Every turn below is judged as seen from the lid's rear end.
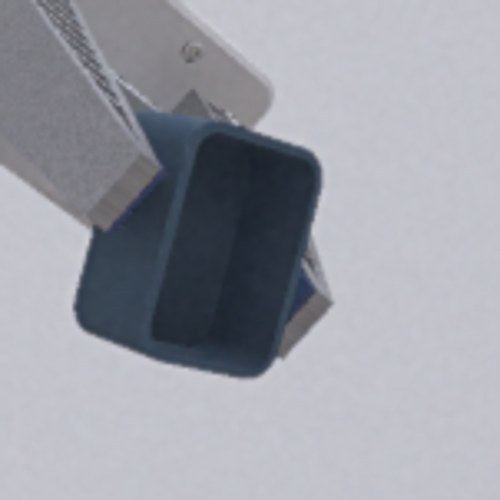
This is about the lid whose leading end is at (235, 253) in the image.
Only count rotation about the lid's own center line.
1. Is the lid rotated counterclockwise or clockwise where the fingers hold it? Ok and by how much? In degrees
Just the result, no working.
Clockwise, 19°
